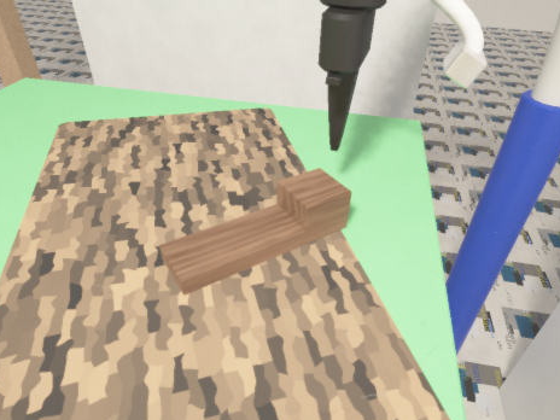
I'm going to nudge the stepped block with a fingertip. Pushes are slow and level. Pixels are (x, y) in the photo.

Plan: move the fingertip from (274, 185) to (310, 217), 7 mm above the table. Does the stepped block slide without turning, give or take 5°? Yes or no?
No
